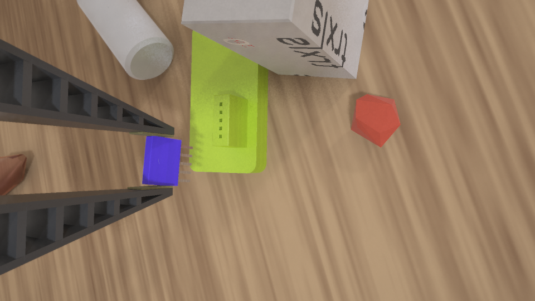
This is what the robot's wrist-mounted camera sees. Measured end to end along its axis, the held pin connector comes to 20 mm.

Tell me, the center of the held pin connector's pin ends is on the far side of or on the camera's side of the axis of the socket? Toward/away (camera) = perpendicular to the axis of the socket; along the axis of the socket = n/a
far side
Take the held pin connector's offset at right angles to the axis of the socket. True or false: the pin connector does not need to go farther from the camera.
True
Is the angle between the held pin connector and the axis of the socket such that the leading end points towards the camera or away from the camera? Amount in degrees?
14.4° towards
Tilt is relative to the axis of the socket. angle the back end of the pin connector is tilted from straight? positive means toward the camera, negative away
-14.4°
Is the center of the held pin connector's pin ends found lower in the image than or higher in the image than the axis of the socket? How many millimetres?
20 mm lower
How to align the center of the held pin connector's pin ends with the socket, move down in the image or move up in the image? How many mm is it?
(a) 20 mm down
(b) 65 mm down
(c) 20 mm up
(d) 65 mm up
c
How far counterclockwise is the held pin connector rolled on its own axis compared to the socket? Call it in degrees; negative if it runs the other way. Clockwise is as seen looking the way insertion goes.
0.0
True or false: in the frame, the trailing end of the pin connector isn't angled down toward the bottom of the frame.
True
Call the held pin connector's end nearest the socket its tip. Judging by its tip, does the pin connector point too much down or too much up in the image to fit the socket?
down
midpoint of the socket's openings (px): [220, 120]
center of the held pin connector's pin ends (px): [190, 164]
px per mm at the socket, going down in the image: 2.3
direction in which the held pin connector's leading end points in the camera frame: [0.66, 0.11, 0.75]
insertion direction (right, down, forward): [0.46, 0.03, 0.89]
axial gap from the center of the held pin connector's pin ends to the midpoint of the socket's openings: 9 mm
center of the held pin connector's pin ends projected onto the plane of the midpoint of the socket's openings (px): [203, 164]
